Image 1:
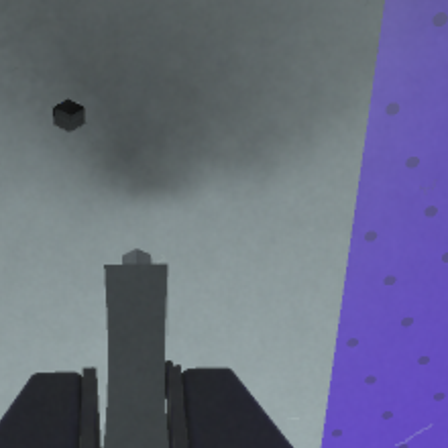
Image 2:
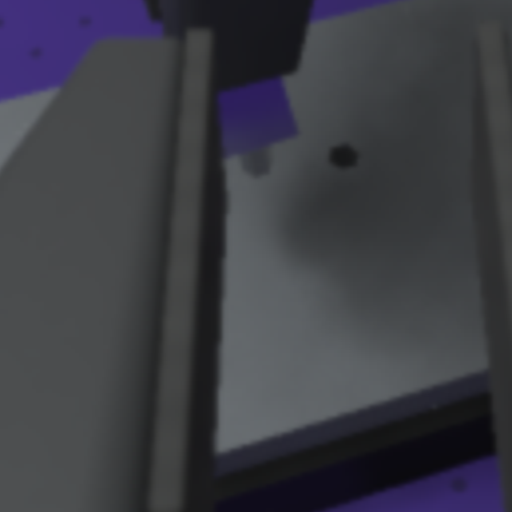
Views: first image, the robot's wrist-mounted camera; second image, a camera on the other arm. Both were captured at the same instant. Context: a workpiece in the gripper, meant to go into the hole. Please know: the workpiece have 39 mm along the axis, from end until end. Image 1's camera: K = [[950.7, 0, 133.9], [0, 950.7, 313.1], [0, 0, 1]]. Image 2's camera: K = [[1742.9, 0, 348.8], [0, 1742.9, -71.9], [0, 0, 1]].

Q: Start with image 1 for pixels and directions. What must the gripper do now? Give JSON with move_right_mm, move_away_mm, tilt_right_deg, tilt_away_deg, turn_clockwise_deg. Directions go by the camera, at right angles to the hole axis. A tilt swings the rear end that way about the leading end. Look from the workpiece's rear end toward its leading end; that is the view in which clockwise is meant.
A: {"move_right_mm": -7.8, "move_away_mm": -12.2, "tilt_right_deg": 1, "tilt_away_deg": -4, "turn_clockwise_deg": 0}
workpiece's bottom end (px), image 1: (137,260)
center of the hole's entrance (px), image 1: (68,116)
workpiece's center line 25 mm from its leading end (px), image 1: (136,430)
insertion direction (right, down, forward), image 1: [-0.02, -0.61, 0.79]
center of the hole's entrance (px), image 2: (344,156)
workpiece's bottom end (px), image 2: (257,166)
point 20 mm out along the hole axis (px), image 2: (340,38)
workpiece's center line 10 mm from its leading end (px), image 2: (245,105)
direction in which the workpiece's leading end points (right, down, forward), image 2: [0.10, 0.75, 0.66]
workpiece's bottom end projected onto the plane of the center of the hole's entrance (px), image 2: (262,228)
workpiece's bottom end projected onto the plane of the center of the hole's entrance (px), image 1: (134,209)
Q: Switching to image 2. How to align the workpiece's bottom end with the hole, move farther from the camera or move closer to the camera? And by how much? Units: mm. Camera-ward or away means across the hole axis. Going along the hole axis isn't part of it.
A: farther, 10.4 mm
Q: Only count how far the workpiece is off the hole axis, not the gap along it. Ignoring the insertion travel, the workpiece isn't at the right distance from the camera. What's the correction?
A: Move it farther from the camera.
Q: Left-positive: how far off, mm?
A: 10.1 mm
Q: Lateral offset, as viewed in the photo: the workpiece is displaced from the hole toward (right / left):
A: Left
